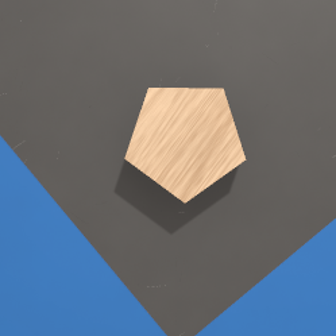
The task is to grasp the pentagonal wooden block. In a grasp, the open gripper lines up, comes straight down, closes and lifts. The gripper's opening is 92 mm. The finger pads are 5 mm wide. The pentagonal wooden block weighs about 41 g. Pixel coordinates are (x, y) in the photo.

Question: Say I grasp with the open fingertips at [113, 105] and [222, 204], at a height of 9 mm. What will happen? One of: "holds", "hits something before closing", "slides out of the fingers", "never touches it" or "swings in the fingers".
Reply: holds
